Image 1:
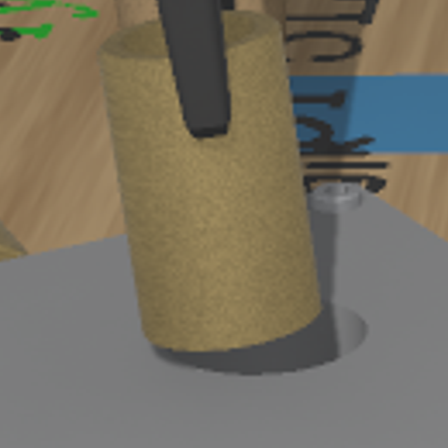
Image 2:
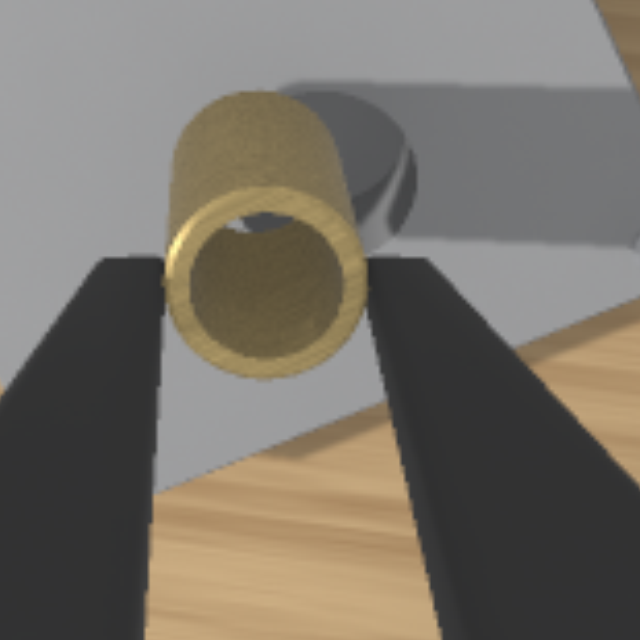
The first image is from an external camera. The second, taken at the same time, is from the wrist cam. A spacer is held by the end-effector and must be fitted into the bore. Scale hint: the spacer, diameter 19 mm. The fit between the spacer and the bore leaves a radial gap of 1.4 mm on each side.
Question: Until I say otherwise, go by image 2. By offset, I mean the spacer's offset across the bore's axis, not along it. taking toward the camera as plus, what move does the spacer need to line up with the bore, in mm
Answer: -3 mm
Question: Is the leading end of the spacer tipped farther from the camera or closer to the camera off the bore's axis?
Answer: farther
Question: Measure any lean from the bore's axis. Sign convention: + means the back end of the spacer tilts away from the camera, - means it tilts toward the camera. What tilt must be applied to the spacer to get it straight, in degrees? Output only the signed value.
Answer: +4.9
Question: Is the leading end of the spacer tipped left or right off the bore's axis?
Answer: left
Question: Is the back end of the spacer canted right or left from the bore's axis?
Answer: right
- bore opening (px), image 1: (265, 334)
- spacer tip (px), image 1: (232, 318)
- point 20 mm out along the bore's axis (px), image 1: (255, 160)
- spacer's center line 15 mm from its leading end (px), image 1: (211, 183)
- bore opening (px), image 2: (322, 179)
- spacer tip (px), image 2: (255, 171)
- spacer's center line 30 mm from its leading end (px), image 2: (266, 281)
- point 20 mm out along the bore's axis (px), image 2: (326, 261)
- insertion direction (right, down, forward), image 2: [0.06, -0.28, 0.96]
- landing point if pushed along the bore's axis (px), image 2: (256, 153)
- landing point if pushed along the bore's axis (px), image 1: (235, 363)
